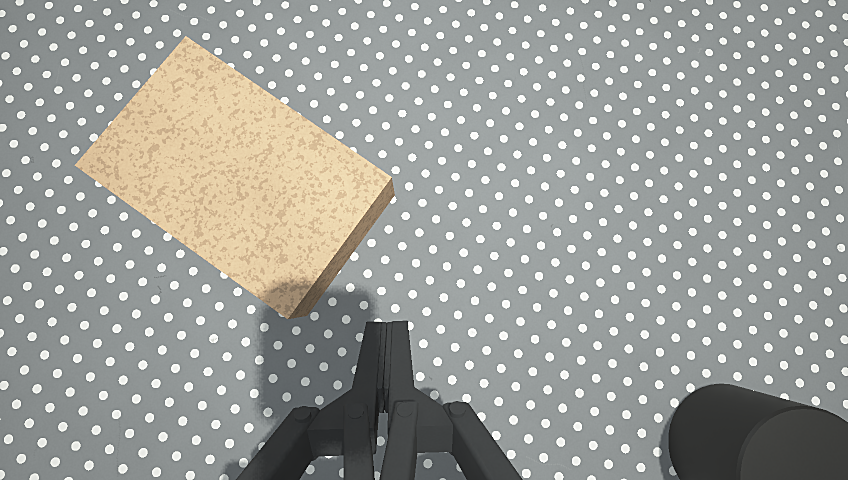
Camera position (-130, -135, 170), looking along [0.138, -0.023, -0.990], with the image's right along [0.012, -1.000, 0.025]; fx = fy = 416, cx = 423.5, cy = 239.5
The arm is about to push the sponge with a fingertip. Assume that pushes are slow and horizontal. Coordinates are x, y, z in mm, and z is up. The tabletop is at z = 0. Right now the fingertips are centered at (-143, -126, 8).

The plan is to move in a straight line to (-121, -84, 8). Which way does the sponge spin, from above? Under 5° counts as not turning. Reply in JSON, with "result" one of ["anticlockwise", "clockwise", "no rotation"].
{"result": "clockwise"}

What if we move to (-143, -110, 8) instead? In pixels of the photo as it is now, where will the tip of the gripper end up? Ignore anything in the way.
(347, 333)
